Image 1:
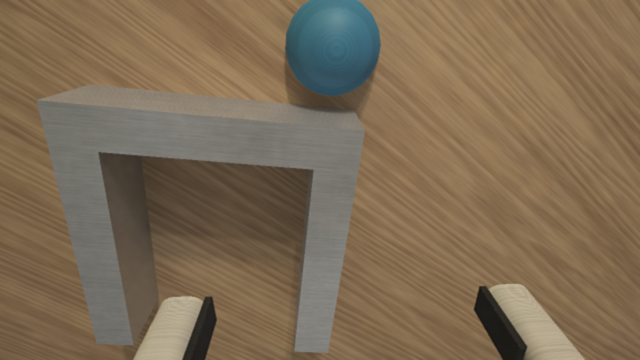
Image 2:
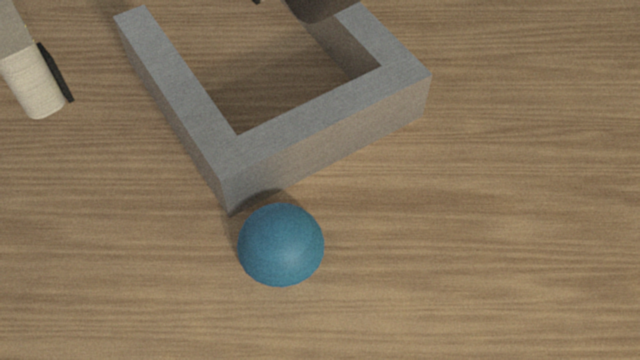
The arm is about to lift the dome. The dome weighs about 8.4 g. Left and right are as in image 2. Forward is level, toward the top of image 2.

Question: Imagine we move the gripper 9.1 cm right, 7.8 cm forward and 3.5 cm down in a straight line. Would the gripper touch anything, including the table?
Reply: No.
